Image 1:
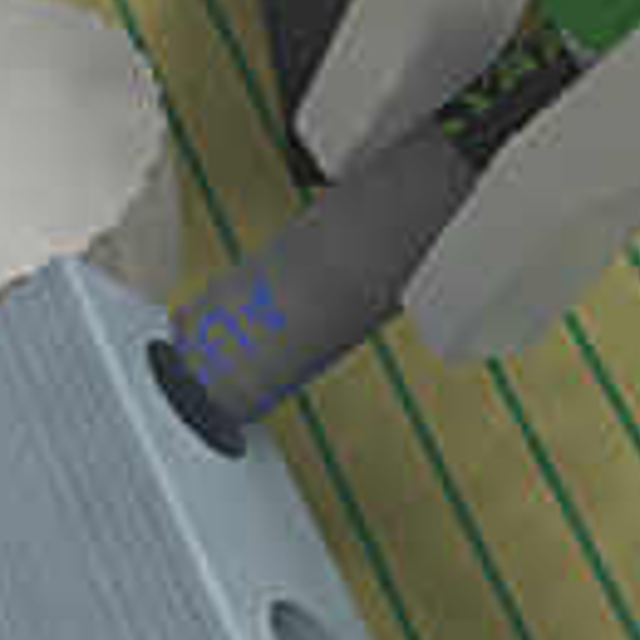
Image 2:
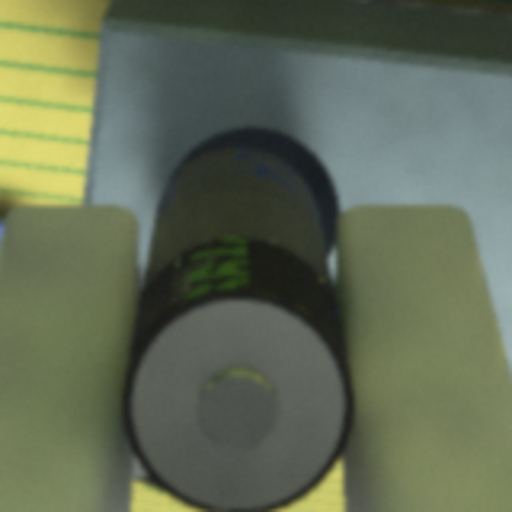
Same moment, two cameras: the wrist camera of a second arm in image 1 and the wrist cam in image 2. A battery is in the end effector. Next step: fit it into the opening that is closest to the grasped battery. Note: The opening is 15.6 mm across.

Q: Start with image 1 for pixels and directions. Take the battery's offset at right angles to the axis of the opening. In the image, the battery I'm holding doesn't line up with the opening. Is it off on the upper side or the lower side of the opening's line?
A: upper
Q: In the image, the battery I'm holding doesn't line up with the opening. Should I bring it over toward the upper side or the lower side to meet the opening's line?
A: lower
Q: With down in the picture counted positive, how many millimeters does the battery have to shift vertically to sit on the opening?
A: 1.3 mm
